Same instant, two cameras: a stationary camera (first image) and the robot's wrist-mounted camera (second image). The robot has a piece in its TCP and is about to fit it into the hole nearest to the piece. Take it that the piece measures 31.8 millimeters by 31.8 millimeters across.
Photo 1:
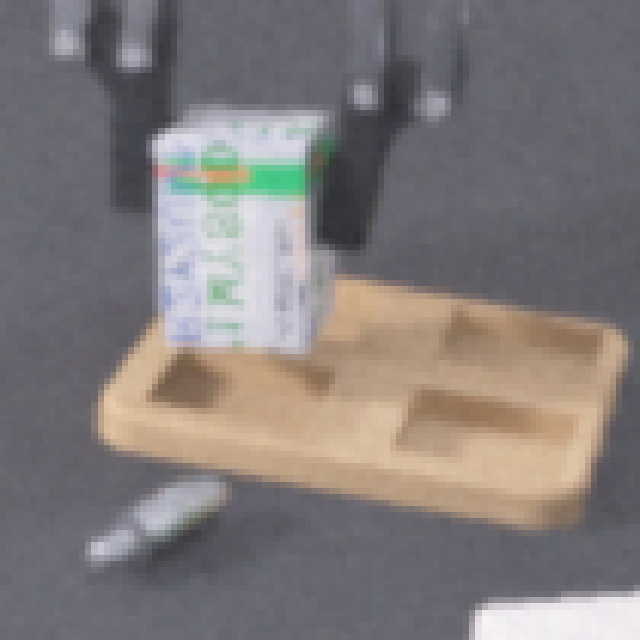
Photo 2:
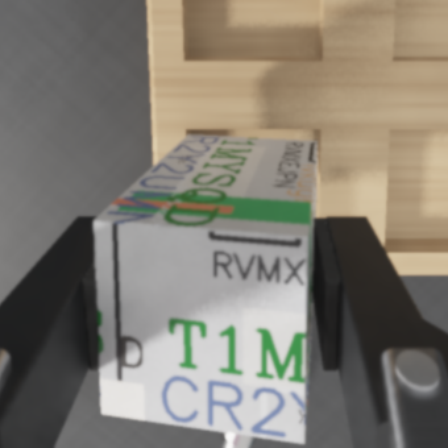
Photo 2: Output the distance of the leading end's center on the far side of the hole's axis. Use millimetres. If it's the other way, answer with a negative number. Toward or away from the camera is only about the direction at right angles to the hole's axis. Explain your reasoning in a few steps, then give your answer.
Photo 2: leading end at (251, 200), hole at (253, 192)
Photo 1: leading end at (251, 326), hole at (242, 386)
Let g be the gap along the axis, d the offset away from photo 2's camera, and s the offset to the right in photo 2
s ≈ -0.4 mm
In photo 2 it looks 1.9 mm out along the axis: 0.45 g + 0.9 d = 1.9
In photo 1 it looks 13.3 mm out along the axis: 0.92 g - 0.38 d - 0.09 s = 13.3
Solving: g = 12.7 mm, d = -4.2 mm
Final answer: -4.2
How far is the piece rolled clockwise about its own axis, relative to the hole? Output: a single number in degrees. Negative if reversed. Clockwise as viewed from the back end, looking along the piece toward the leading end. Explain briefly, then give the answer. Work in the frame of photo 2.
Across its leading end, its midline runs from (189, 196) to (316, 204)
Matched to the hole, that would run from (189, 196) to (316, 204)
So it's rolled about 0°
Final answer: 0
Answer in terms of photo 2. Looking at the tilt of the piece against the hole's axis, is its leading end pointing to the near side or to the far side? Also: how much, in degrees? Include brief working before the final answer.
Leading end at (251, 200)
30 mm back along its center line: (222, 272)
If it were straight, that would be at (247, 281)
The difference has a component of 6.6 px to the near side
At about 5.06 px/mm, that's 6.6 / 5.06 = 1.3 mm
Its back end leans asin(1.3 / 30) = 2° that way, so its leading end points to the far side
Final answer: 2 degrees to the far side
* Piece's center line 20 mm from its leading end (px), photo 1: (249, 238)
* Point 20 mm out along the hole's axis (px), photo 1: (252, 301)
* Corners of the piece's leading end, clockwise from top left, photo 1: (198, 303), (336, 308), (308, 350), (164, 345)
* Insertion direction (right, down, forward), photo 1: [-0.10, 0.89, 0.45]
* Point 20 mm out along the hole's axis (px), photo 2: (251, 232)
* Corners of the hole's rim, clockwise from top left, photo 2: (185, 129), (321, 129), (318, 253), (189, 253)
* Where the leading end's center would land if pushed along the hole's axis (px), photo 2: (252, 178)
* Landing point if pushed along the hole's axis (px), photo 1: (245, 379)
